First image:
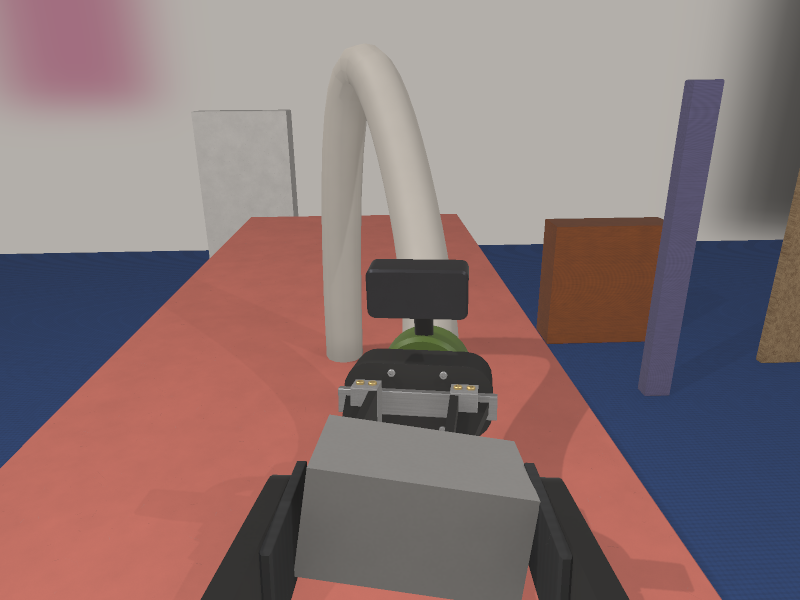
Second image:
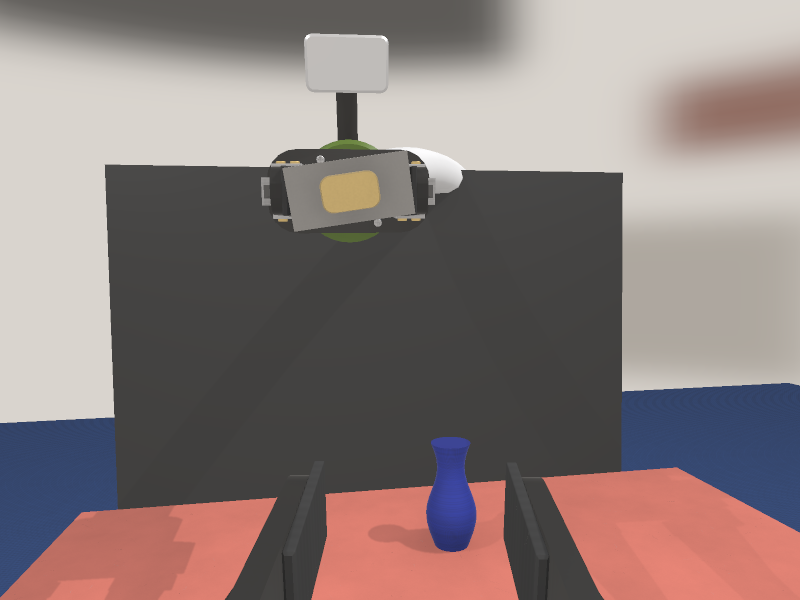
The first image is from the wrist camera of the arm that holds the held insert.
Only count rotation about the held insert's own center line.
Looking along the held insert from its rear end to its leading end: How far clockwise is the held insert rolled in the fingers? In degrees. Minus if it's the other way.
8
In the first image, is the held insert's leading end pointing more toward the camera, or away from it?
away
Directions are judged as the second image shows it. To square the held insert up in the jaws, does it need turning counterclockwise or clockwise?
clockwise
